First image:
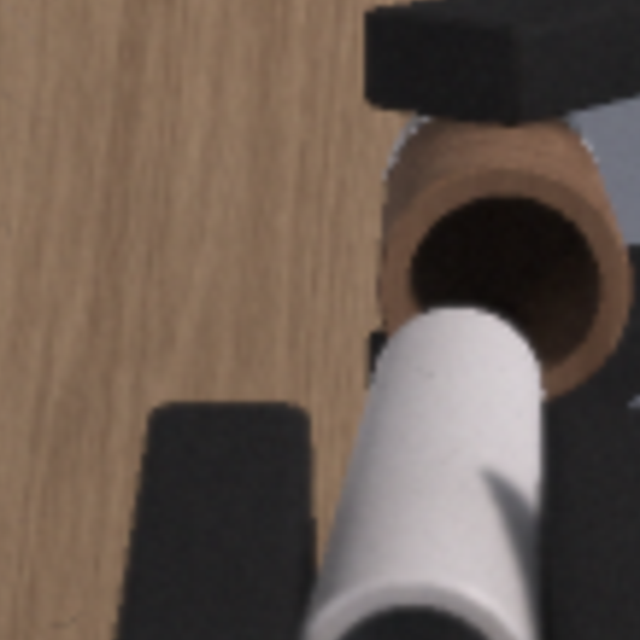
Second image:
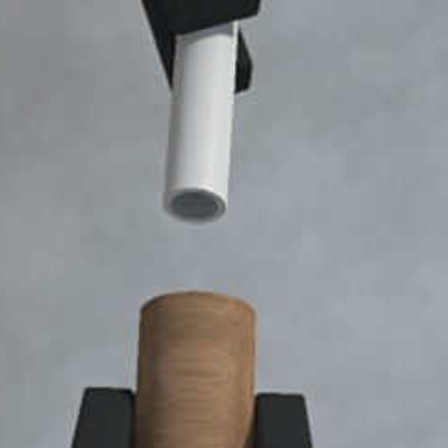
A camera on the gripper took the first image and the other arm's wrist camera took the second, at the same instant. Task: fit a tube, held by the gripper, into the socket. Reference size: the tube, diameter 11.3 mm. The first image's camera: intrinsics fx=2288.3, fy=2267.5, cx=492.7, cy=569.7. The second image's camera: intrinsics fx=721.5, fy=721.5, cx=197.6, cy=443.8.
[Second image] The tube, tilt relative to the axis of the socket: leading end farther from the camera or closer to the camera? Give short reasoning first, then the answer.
Leading end at (194, 206)
30 mm back along its center line: (205, 62)
If it were straight, that would be at (200, 56)
The difference has a component of 5.7 px farther from the camera
At about 3.85 px/mm, that's 5.7 / 3.85 = 1.5 mm
Its rear end leans asin(1.5 / 30) = 3° that way, so its leading end points closer to the camera
=> Closer

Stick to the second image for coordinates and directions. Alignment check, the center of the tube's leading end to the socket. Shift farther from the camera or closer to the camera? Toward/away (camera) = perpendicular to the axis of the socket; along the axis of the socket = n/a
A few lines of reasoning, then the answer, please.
The second image: leading end at (194, 206), socket at (198, 313)
The first image: leading end at (457, 389), socket at (504, 289)
Let g be the gap along the axis, d the offset away from the second image's camera, and s the offset to the right in the second image
s ≈ -1.3 mm
In the second image it looks 18.4 mm out along the axis: 0.93 g - 0.36 d = 18.4
In the first image it looks -3.9 mm across the axis (right is positive): -0.99 d + 0.12 s = -3.9
Solving: g = 21.2 mm, d = 3.8 mm
=> Closer

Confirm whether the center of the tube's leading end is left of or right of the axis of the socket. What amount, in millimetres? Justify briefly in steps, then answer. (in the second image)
Leading end at (194, 206), socket at (198, 313)
Gap along the axis ≈ 21.3 mm
Pushed straight in, it lands at (189, 321)
Its miss has a component of 7.8 px left
Scale that way ≈ 5.96 px/mm
Offset = 7.8 / 5.96 = 1.3 mm
=> Left, 1.3 mm
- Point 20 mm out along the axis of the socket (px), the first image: (513, 365)
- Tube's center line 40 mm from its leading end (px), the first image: (427, 600)
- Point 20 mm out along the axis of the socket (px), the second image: (202, 202)
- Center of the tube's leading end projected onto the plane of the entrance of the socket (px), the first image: (453, 307)

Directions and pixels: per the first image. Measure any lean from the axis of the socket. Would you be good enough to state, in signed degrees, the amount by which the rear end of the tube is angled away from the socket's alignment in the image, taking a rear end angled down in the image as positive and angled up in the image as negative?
-2°

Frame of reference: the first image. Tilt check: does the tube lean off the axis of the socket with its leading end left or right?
Right

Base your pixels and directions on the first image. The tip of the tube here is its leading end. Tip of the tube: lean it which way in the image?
Left
